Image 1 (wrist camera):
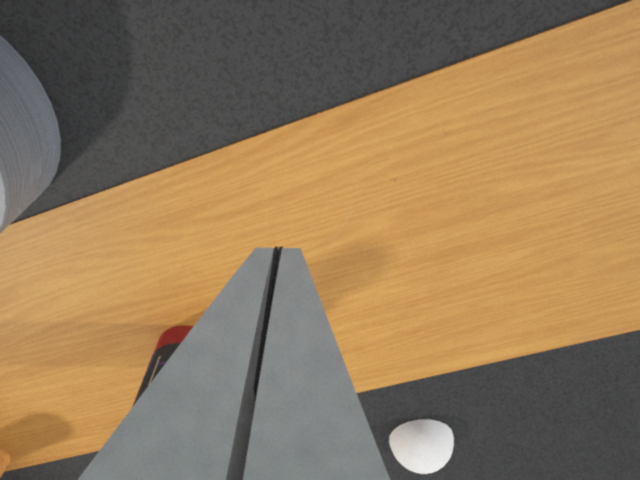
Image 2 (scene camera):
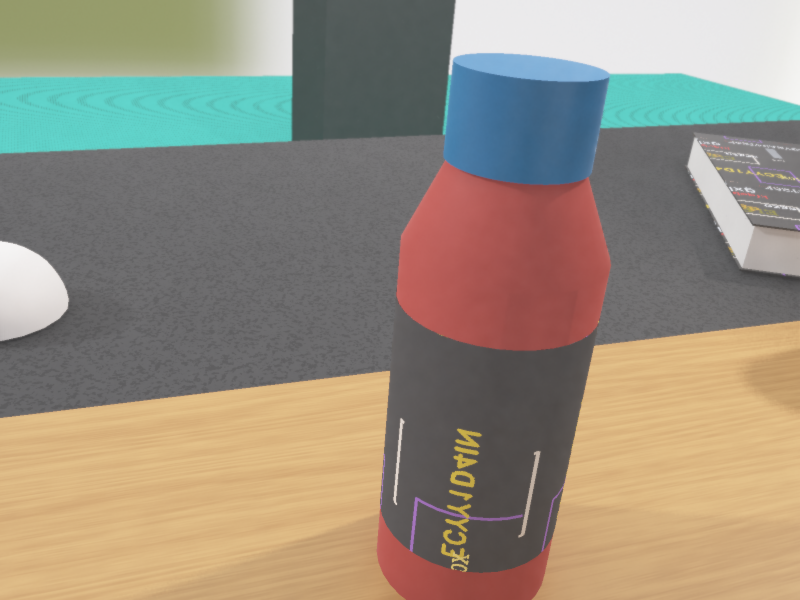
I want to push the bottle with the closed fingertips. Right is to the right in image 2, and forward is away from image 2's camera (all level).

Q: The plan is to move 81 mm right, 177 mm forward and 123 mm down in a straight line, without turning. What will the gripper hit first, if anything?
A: The bottle
